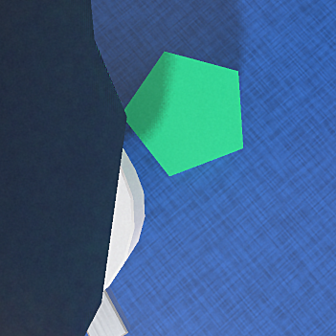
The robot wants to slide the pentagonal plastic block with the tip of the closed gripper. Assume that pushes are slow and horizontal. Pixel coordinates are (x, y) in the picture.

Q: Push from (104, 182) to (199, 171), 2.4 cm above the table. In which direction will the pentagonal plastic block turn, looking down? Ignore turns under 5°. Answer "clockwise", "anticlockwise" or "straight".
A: anticlockwise
